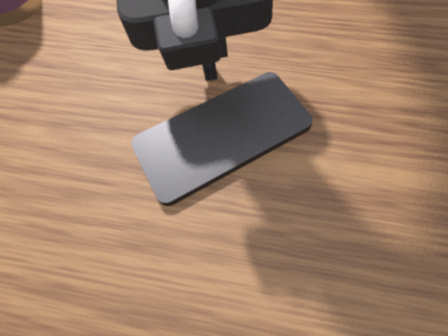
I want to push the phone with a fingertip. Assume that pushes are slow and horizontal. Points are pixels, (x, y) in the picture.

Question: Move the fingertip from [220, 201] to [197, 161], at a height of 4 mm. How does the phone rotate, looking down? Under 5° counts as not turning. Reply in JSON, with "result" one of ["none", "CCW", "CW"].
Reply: {"result": "CW"}
